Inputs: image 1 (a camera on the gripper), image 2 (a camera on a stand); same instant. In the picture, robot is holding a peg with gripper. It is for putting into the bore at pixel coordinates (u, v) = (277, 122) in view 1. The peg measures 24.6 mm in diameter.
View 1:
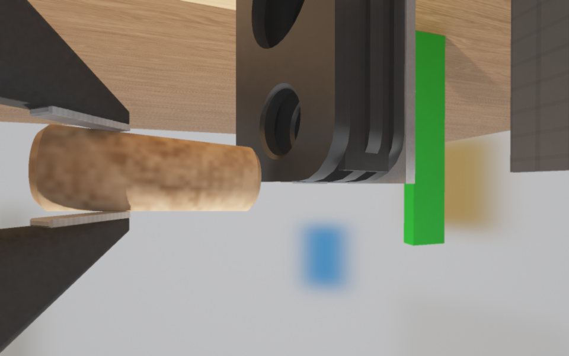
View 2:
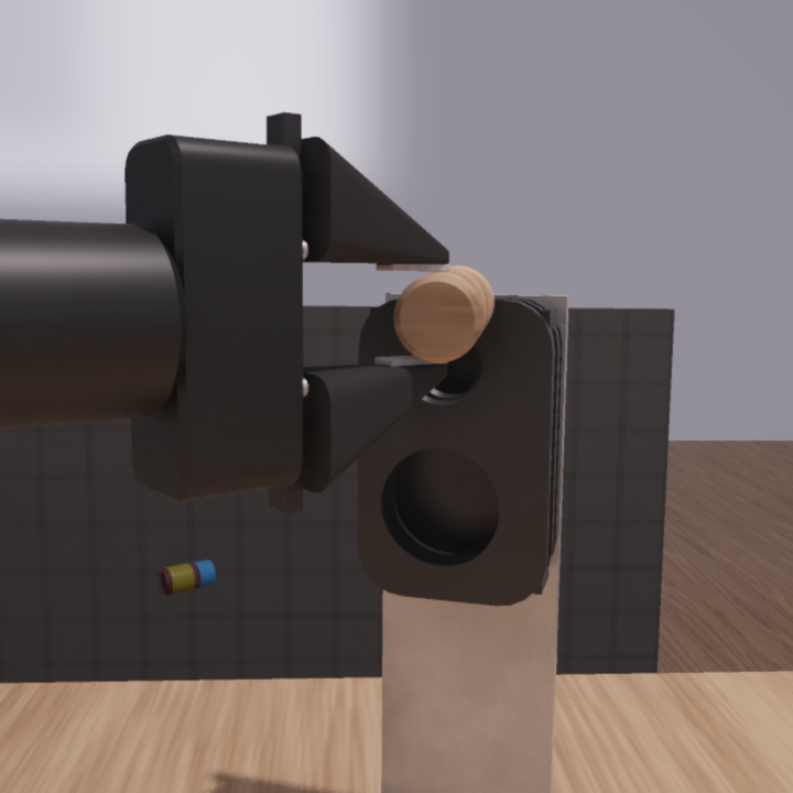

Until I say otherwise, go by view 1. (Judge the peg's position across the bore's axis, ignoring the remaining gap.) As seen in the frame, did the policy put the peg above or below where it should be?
Below
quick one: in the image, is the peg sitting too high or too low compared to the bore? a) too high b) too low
b
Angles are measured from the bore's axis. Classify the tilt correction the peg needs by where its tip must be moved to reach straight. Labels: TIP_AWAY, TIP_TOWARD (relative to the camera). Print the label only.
TIP_AWAY
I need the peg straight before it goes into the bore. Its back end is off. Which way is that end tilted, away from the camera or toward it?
Away from the camera.
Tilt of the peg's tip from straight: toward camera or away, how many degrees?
Toward, 7°
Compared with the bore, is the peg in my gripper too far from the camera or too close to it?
It's too far from the camera.
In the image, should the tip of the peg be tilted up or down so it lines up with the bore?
up
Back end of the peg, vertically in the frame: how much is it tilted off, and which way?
2°, up
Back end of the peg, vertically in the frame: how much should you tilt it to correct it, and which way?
2°, down
